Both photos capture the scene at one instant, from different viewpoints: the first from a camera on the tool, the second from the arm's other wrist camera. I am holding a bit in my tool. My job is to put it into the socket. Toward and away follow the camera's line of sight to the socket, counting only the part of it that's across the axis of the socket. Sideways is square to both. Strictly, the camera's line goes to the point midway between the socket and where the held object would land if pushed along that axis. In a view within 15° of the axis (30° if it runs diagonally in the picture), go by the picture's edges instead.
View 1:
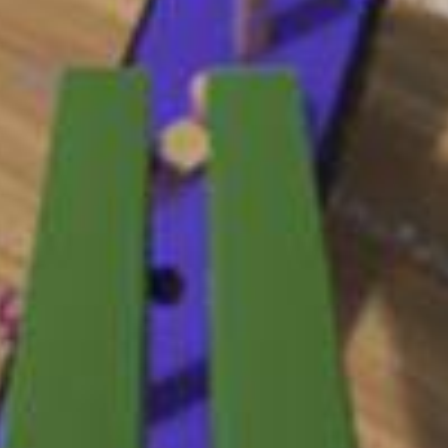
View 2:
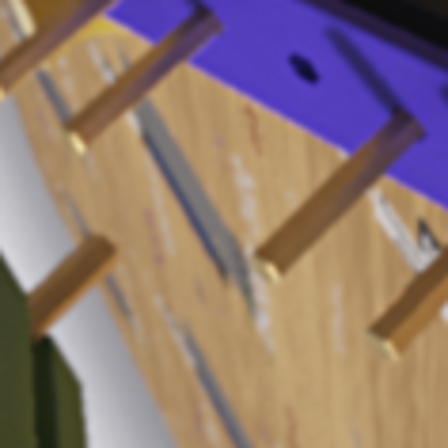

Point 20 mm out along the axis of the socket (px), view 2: [196, 168]
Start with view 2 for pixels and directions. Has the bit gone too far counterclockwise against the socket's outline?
Yes
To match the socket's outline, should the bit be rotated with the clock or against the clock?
with
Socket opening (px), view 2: [303, 68]
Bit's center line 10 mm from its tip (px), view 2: [50, 299]
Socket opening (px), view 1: [165, 285]
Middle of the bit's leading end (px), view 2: [106, 246]
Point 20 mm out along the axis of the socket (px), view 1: [164, 242]
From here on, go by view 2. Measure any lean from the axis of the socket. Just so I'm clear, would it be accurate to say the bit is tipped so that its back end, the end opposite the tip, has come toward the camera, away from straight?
Yes
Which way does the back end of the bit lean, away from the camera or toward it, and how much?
Toward the camera, 9.9 degrees.
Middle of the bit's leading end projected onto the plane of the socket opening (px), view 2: [297, 68]
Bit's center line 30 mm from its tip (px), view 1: [185, 148]
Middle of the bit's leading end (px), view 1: [160, 192]
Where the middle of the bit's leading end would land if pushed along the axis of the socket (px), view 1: [163, 274]
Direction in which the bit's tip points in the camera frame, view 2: [0.68, -0.50, 0.53]
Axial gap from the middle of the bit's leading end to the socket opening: 0.0348 m
